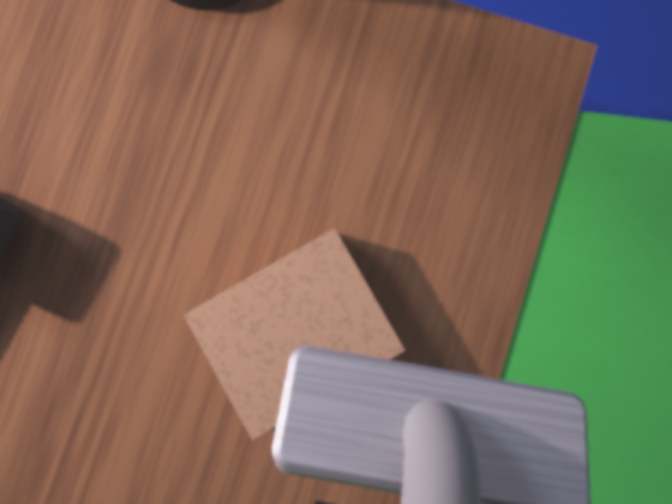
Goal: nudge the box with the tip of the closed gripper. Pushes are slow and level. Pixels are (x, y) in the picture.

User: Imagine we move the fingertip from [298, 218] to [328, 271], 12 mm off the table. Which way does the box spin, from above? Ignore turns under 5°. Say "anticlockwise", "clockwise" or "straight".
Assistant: clockwise
